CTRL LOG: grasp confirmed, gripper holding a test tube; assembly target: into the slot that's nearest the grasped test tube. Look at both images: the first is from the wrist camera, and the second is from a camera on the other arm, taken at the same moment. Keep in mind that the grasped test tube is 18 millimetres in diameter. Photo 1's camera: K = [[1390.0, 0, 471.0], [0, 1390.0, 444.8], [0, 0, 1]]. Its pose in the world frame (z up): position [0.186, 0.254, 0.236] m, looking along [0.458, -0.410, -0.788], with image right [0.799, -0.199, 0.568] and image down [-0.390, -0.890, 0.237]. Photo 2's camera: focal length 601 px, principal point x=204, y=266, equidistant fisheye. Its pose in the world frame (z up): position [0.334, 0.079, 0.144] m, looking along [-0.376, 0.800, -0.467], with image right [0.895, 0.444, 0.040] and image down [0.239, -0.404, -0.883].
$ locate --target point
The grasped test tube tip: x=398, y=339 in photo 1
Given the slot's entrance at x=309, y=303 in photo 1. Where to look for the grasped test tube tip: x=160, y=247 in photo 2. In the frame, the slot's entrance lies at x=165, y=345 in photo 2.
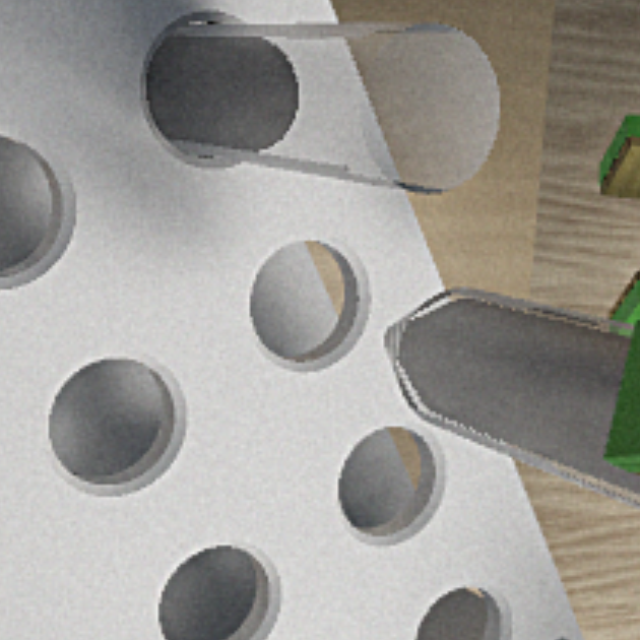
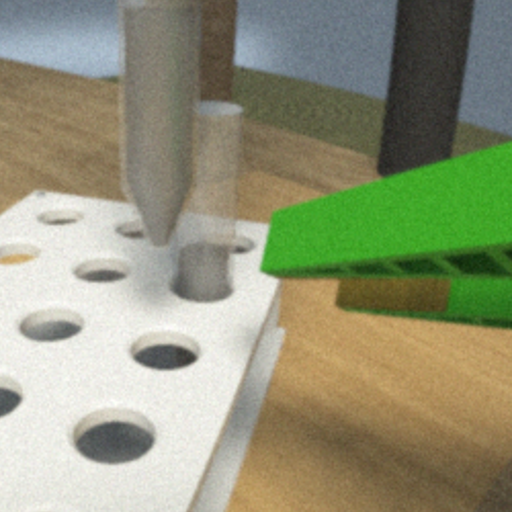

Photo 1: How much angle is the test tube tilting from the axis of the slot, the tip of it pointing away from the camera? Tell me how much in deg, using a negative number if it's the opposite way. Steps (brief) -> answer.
Tip at x=398, y=339
30 mm back along its center line: x=520, y=378
If it were straight, that would be at x=532, y=384
The difference has a component of 12.8 px toward the camera
At about 6.63 px/mm, that's 12.8 / 6.63 = 1.9 mm
Its back end leans asin(1.9 / 30) = 4° that way, so its tip points away from the camera
So: 4

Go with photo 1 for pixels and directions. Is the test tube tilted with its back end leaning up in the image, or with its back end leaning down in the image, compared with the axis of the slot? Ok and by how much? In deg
0°

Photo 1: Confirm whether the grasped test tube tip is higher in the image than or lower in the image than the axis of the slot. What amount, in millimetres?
lower, 0.9 mm

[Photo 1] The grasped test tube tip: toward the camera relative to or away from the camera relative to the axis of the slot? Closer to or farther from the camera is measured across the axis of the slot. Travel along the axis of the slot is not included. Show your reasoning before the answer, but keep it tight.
Photo 1: tip at x=398, y=339, slot at x=309, y=303
Photo 2: tip at x=160, y=247, slot at x=165, y=345
Let g be the gap along the axis, d the offset away from photo 1's camera, and s the offset downward in photo 1
s ≈ 0.9 mm
In photo 1 it looks 12.6 mm out along the axis: 0.5 g + 0.87 d = 12.6
In photo 2 it looks 23.7 mm out along the axis: 0.81 g - 0.53 d - 0.24 s = 23.7
Solving: g = 28.3 mm, d = -1.8 mm
So: toward
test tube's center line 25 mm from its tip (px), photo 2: x=159, y=146
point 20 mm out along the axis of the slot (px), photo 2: x=166, y=279
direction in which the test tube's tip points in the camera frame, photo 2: [-0.02, 0.91, 0.41]
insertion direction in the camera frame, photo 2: [-0.04, 0.88, 0.47]
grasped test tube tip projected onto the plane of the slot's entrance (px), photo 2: x=159, y=343
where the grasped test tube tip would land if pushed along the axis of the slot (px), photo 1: x=298, y=305
